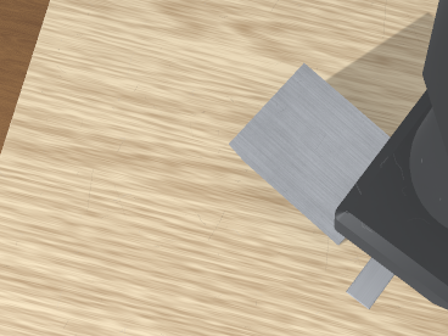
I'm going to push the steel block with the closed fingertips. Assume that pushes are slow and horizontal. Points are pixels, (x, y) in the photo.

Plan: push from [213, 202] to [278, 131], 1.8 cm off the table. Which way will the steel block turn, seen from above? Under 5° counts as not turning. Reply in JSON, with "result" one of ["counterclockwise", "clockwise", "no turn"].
{"result": "clockwise"}
